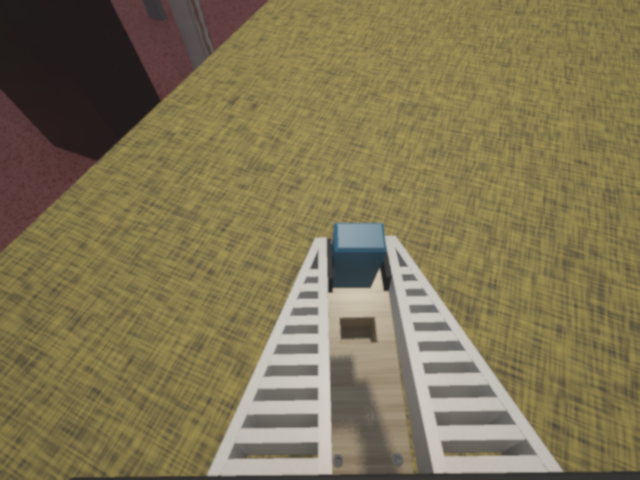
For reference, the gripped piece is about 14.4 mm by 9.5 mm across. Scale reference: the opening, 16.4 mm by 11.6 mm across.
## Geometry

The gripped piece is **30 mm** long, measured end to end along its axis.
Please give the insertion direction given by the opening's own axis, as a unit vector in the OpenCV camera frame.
[0.03, 0.53, 0.85]
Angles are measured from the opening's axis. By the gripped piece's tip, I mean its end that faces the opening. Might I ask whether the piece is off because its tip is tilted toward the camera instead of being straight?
No
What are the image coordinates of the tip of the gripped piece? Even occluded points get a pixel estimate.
(349, 277)
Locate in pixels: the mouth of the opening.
(358, 329)
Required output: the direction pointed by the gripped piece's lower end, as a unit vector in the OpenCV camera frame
[-0.02, 0.49, 0.87]
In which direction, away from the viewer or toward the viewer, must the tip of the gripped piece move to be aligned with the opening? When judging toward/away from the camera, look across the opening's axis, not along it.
toward
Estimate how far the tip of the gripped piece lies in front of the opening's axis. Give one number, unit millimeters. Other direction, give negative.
-5.1
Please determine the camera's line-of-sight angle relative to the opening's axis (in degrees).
17
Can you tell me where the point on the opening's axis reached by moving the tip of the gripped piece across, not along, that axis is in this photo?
(366, 293)
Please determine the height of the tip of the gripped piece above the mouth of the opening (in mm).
44.1
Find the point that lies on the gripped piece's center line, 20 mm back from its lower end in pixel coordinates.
(356, 252)
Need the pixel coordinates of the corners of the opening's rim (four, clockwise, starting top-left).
(339, 318), (374, 317), (377, 342), (341, 342)
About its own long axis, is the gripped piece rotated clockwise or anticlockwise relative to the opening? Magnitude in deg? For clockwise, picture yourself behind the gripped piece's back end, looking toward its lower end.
0 deg
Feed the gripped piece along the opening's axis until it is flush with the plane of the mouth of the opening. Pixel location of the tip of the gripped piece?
(345, 316)
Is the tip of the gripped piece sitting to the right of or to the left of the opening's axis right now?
left
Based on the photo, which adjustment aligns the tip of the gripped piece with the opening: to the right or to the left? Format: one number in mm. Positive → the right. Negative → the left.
6.8
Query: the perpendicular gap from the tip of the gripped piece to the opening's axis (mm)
8.5
